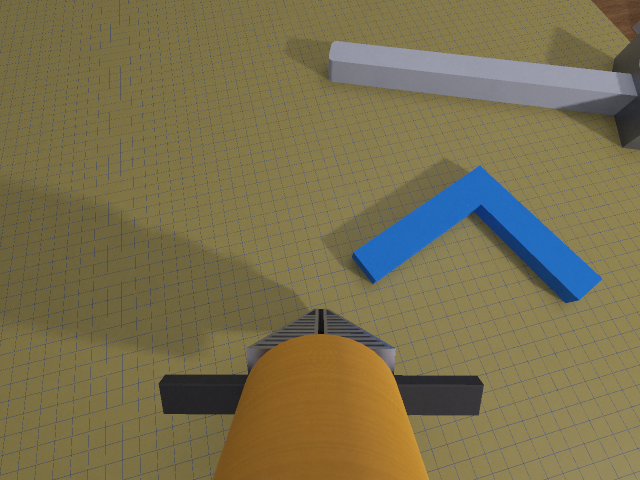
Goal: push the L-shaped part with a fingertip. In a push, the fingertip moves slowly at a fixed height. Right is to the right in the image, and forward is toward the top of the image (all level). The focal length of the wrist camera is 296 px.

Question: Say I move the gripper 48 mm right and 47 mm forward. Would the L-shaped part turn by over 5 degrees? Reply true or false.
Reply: true

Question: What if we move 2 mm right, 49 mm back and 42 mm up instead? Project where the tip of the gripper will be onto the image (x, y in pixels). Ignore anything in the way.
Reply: (325, 440)
